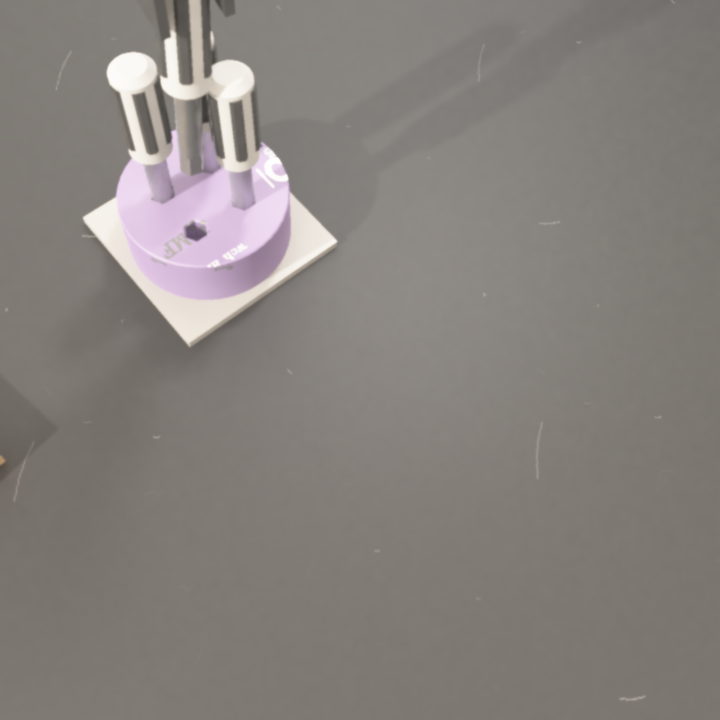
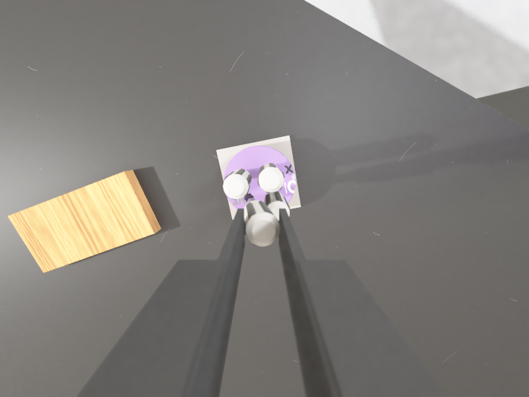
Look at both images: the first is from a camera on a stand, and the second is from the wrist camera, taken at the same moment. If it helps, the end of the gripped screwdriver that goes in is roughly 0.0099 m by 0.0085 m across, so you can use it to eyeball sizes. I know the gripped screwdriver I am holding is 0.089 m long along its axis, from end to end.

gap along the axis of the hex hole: 36.0 mm
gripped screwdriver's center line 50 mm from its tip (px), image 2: (256, 214)
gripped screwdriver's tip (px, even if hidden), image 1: (192, 168)
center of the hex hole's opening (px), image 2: (249, 198)
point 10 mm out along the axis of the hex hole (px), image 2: (248, 200)
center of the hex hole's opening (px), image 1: (195, 230)
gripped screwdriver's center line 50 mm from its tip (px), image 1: (185, 66)
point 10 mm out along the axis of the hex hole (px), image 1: (193, 216)
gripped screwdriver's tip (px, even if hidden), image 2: (251, 202)
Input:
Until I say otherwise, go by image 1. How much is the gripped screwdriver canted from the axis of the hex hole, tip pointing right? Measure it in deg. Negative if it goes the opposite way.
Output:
-5.1
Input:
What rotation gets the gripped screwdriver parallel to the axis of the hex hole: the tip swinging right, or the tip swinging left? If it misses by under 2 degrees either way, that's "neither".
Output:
right
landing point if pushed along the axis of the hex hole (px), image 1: (202, 220)
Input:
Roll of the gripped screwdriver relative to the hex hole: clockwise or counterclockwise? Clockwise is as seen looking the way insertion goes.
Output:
clockwise
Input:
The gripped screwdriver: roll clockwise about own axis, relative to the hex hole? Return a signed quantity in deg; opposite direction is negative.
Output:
11.0
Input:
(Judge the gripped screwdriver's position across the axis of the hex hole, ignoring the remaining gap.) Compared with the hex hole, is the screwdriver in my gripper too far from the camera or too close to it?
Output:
It's too far from the camera.
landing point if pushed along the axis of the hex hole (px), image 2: (253, 194)
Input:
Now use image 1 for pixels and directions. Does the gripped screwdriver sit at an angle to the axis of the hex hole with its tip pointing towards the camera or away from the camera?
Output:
towards
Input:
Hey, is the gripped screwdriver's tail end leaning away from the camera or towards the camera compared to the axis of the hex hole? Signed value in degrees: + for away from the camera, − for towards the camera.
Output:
5.8
